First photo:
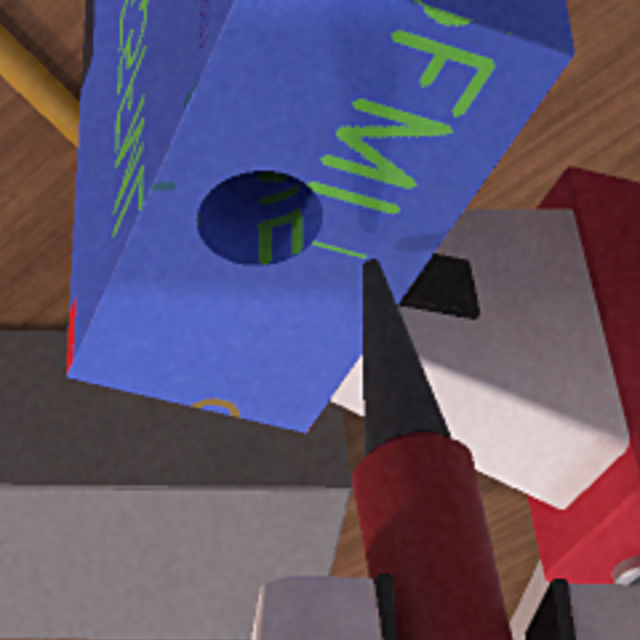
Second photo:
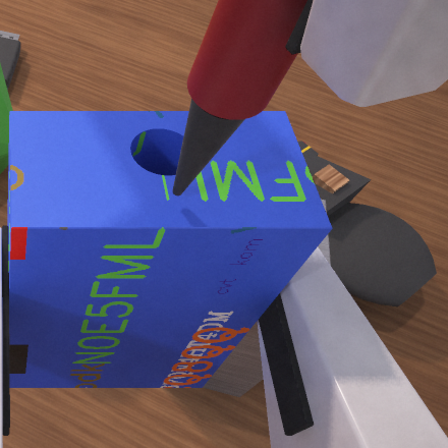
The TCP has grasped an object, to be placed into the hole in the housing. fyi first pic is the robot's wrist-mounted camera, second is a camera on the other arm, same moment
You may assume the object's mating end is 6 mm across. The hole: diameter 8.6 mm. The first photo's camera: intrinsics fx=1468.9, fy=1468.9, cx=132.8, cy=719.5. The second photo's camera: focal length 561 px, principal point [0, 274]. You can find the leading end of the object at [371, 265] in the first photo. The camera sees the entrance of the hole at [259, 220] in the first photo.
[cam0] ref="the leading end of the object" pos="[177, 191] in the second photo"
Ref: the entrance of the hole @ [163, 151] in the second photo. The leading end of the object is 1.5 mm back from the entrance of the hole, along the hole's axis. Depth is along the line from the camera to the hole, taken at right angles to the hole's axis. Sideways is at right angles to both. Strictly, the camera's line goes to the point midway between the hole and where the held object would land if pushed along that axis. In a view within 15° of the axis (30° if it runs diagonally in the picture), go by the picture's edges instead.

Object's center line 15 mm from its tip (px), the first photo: [406, 444]
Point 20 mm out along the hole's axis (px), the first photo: [265, 457]
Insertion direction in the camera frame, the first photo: [0.02, -0.89, 0.45]
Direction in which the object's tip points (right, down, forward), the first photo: [-0.09, -0.91, 0.42]
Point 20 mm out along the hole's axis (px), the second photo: [210, 9]
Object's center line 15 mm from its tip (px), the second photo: [220, 104]
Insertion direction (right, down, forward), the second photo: [0.00, 0.54, 0.84]
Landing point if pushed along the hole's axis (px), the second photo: [174, 199]
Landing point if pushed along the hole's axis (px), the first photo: [370, 249]
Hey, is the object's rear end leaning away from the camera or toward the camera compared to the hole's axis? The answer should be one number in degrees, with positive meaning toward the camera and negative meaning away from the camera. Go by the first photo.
-3.0
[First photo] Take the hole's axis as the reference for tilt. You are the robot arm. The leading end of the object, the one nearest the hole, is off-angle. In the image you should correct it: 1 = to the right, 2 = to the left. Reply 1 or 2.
1
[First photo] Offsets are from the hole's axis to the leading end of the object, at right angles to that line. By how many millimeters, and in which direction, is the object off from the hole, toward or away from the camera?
3.7 mm away from the camera
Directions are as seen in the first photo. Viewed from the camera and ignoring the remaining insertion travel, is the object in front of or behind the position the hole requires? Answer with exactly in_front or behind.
behind
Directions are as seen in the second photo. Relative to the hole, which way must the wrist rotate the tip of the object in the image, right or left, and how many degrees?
Right, 2.6 degrees
